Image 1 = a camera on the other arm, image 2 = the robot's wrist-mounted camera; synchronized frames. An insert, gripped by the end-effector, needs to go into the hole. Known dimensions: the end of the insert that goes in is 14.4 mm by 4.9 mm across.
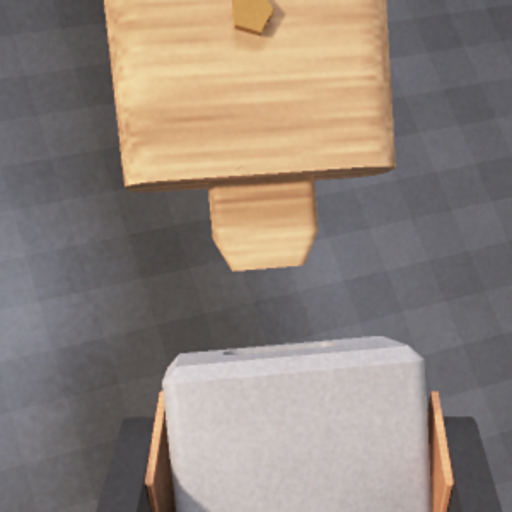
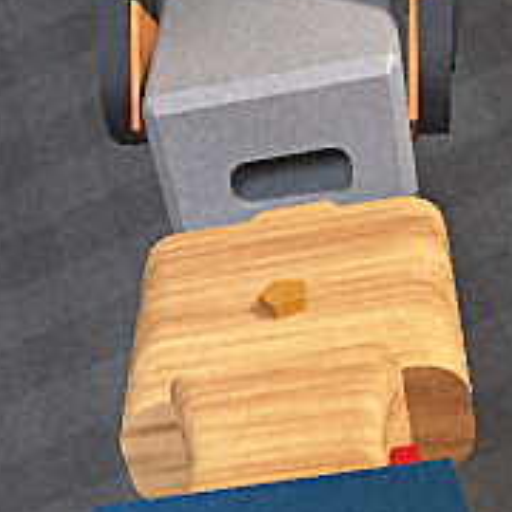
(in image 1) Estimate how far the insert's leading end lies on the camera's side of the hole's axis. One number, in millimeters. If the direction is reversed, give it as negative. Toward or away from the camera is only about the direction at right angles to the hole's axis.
0.4
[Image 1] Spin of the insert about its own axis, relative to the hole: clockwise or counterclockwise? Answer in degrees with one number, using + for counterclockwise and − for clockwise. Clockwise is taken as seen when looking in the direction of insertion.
0
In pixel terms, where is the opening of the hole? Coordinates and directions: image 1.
(280,348)
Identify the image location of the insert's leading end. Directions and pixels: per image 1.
(268,268)
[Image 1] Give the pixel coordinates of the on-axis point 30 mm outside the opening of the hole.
(262,127)
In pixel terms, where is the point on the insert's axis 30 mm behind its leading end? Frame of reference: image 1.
(249,38)
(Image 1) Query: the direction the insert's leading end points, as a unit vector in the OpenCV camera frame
[0.08, 0.98, 0.17]
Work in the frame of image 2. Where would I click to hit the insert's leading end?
(296,217)
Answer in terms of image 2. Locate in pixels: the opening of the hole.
(291,178)
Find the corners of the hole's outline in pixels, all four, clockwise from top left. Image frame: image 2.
(226,165), (348,144), (356,191), (236,211)
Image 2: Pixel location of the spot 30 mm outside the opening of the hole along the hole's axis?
(290,301)
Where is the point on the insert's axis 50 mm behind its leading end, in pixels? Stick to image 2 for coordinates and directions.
(296,466)
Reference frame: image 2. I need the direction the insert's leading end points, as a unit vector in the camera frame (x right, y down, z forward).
[0.03, -0.70, 0.72]
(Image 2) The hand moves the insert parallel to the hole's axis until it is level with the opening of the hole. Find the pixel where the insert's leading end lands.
(296,175)
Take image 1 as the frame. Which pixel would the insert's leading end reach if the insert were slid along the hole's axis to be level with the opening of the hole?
(275,349)
